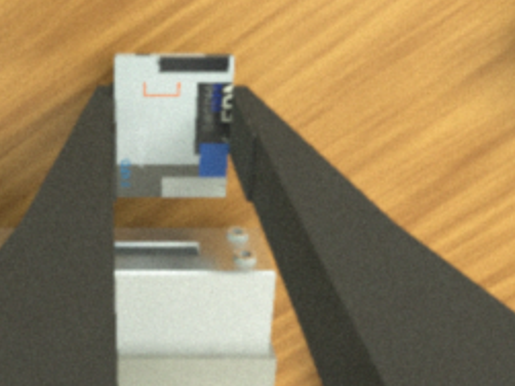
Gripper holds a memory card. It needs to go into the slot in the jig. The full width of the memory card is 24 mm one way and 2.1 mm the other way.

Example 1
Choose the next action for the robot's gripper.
Move the memory card 6.7 mm to the left and 8.5 mm nearer to the camera. Then slide it straight in.
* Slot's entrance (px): (136, 249)
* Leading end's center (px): (169, 195)
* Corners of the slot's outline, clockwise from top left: (75, 243), (196, 243), (199, 254), (75, 254)
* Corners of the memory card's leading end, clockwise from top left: (114, 192), (223, 192), (225, 197), (114, 197)
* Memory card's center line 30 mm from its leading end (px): (174, 64)
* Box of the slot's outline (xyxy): [75, 243, 199, 254]
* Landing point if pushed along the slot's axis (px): (168, 229)
